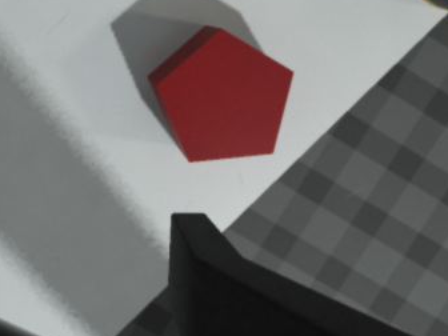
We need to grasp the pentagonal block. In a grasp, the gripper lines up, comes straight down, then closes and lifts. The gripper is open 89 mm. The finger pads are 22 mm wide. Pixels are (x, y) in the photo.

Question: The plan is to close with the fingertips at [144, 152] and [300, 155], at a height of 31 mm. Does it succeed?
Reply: Yes
